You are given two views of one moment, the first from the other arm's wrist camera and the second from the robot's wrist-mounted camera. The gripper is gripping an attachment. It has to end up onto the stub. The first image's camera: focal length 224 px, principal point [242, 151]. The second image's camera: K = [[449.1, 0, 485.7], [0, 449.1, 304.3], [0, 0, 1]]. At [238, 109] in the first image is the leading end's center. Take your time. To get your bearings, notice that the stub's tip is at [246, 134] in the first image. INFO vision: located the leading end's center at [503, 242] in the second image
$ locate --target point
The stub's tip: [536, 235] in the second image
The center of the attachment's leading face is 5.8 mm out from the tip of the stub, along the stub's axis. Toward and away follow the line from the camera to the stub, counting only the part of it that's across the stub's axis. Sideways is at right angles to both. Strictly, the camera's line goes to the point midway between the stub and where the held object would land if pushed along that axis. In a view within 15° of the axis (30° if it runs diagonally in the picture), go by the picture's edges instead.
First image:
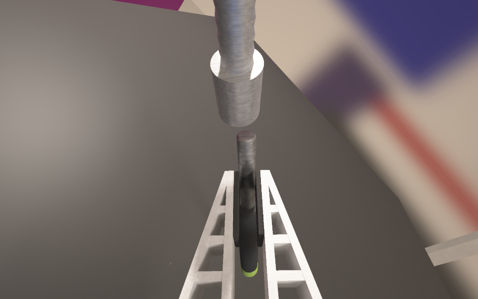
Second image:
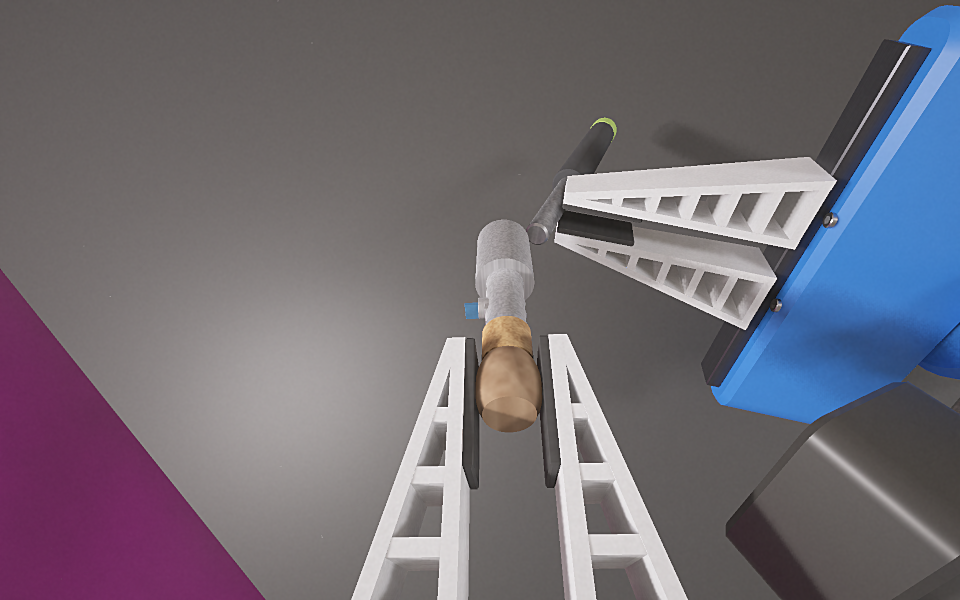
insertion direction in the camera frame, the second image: [0.36, -0.54, 0.76]
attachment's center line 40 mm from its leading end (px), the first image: [235, 12]
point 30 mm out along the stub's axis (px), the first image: [244, 58]
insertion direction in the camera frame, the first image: [0.03, 0.73, 0.68]
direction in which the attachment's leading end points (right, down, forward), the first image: [0.01, 0.45, 0.89]
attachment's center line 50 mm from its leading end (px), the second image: [506, 344]
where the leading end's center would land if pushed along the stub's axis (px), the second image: [508, 235]
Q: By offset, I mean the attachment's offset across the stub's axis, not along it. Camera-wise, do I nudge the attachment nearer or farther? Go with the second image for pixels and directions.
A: nearer
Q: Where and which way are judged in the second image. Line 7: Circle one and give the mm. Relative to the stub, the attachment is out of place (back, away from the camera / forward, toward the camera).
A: Back, away from the camera, 6.1 mm
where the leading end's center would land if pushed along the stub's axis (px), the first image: [239, 121]
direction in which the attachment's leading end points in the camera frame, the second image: [0.01, -0.60, 0.80]
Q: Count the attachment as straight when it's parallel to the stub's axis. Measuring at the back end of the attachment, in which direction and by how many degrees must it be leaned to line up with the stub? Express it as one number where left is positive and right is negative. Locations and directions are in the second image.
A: +18°
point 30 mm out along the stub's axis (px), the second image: [507, 280]
